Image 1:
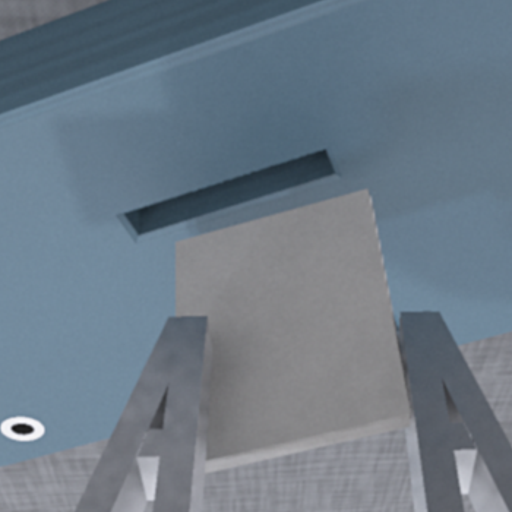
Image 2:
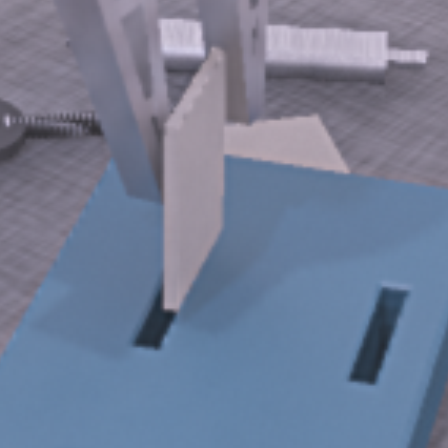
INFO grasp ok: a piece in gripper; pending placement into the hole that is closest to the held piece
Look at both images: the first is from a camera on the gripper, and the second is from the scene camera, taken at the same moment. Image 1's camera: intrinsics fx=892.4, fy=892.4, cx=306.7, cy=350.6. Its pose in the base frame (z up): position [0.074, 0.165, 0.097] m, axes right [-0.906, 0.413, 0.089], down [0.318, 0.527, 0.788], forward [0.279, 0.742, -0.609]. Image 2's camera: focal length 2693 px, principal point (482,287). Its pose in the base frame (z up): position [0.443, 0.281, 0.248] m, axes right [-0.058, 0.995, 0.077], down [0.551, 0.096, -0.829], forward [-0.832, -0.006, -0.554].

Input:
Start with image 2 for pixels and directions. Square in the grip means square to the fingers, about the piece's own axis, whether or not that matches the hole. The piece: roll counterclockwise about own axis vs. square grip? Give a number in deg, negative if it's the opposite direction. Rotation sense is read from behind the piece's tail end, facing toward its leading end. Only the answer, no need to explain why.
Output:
16

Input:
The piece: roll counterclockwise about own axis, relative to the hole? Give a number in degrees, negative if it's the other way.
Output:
-2

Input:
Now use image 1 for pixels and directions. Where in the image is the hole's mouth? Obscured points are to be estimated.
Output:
(228,197)

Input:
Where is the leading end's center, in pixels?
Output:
(272,220)

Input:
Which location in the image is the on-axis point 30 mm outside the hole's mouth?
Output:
(239,402)

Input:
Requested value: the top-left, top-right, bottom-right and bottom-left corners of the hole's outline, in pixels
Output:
(123,217), (326,152), (336,177), (138,239)

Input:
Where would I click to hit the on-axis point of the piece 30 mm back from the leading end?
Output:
(291,431)

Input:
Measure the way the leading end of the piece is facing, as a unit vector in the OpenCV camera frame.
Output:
[-0.09, -0.79, 0.61]

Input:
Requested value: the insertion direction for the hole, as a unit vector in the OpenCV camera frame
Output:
[-0.09, -0.79, 0.61]

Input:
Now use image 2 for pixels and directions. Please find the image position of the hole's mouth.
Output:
(168,297)

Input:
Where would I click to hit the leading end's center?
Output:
(193,268)

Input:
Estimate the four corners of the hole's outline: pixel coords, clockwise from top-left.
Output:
(177,250), (202,254), (158,347), (131,343)

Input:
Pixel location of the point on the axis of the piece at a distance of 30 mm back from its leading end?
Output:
(196,97)

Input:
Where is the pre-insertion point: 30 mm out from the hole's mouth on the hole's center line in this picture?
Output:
(170,127)

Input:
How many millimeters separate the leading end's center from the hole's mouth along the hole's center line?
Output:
3.1 mm

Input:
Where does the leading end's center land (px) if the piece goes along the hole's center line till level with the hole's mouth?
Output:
(193,285)

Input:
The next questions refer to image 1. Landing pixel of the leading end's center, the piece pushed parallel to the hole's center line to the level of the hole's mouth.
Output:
(270,202)

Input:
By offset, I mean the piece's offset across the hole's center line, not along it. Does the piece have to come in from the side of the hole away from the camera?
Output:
Yes
